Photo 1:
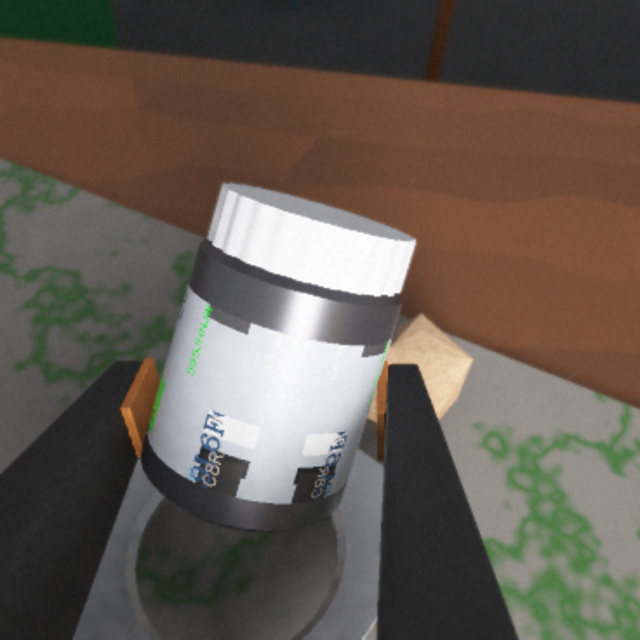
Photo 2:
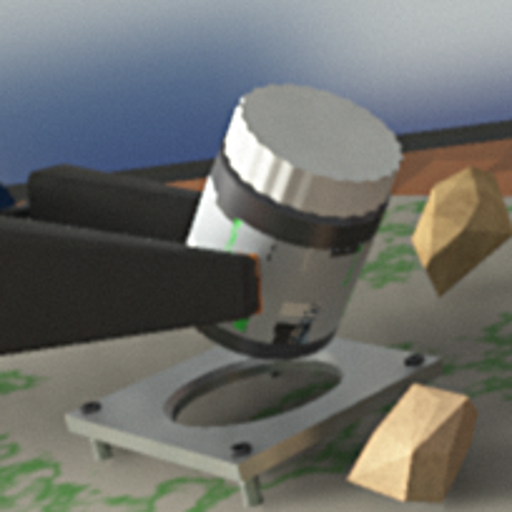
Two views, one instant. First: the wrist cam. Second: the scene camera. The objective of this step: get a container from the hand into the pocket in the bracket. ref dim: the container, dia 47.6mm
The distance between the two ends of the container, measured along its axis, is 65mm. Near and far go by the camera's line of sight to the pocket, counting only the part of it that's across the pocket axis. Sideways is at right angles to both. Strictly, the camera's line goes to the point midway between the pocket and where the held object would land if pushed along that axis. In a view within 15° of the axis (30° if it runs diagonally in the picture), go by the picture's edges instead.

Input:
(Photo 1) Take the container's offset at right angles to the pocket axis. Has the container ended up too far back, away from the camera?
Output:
Yes
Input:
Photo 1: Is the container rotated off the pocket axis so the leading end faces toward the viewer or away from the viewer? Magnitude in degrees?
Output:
32° toward
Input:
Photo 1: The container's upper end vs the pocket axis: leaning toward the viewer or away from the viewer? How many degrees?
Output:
32° away
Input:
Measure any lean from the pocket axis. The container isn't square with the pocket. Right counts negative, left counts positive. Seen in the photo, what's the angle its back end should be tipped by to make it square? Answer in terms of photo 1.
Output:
16°
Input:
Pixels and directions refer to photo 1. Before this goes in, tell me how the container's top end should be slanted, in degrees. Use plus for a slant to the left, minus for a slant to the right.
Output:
+16°
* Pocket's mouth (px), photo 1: (239,544)
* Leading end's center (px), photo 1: (243,475)
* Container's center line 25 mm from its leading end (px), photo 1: (272,375)
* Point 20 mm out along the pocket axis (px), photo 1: (239,506)
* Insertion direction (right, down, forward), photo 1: [-0.14, 0.76, 0.63]
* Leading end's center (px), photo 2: (255,310)
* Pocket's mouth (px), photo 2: (256,387)
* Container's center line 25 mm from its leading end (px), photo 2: (279,244)
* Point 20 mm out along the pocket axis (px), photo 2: (240,325)
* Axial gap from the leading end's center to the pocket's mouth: 24.2 mm
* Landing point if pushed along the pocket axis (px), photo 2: (274,385)
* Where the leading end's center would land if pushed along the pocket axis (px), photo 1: (243,523)
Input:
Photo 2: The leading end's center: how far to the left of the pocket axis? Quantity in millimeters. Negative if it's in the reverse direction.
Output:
-5.0
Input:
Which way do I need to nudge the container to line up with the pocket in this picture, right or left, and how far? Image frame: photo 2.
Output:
Left, 5.0 mm
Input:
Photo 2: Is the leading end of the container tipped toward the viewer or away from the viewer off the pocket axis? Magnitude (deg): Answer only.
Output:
24° away
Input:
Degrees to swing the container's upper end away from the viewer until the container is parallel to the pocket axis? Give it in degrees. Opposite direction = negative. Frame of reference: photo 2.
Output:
24
